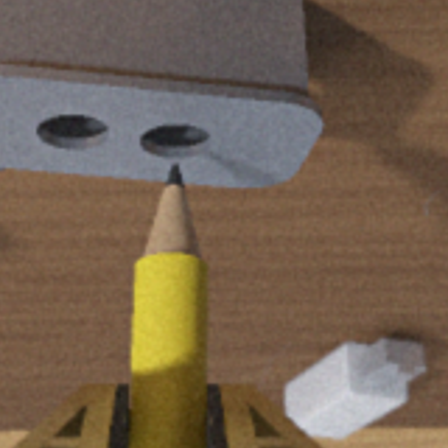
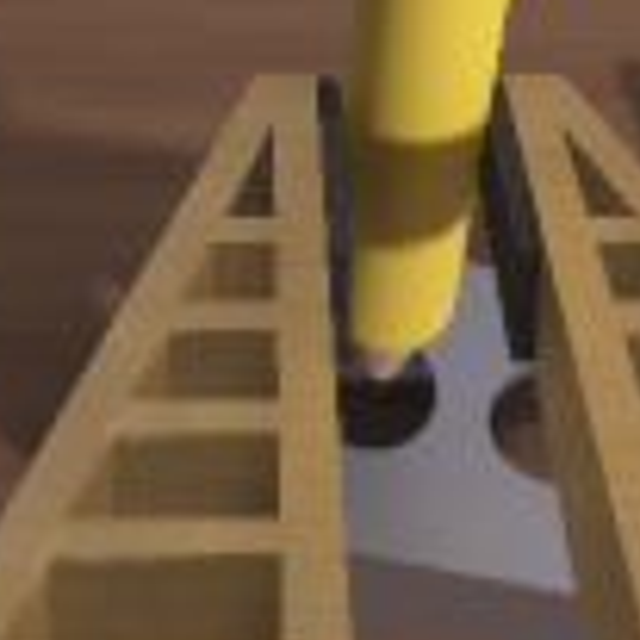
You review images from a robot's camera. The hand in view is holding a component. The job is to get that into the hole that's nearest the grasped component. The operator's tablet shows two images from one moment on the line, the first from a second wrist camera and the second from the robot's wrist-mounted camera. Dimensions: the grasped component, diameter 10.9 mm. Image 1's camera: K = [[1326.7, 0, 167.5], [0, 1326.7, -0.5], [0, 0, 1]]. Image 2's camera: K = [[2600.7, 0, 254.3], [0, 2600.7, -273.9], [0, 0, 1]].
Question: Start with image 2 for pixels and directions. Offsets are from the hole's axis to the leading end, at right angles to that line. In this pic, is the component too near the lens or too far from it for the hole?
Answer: Too near

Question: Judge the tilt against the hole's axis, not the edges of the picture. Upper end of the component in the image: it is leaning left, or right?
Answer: right

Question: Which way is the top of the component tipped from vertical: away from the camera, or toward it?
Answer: away

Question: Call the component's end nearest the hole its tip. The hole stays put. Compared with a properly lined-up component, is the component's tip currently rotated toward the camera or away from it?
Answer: The tip is rotated 2° toward the camera.

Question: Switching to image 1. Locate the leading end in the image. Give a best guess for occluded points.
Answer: [175, 165]

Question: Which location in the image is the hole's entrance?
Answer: [176, 141]

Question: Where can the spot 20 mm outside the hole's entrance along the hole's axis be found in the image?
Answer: [176, 259]

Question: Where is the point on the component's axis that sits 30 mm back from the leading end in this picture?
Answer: [169, 355]

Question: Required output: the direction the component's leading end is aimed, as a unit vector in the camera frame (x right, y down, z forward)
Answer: [0.03, -0.84, 0.54]

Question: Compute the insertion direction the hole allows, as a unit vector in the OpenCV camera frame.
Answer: [0.00, -0.83, 0.56]

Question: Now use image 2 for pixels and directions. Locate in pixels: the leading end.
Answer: [377, 385]

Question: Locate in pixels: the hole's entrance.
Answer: [373, 390]

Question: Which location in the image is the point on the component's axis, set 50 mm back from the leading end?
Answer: [420, 67]

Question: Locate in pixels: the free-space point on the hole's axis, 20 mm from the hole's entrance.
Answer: [381, 285]

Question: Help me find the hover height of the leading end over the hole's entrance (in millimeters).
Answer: 5.1 mm

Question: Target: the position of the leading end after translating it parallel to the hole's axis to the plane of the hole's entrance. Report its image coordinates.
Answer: [375, 410]

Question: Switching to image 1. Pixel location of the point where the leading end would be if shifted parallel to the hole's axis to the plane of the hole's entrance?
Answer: [175, 135]
